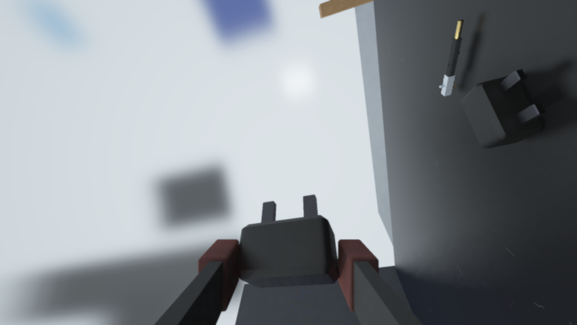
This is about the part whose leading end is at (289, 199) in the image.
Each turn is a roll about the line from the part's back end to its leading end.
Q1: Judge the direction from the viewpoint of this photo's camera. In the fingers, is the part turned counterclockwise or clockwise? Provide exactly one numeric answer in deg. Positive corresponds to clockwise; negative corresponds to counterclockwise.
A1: -18
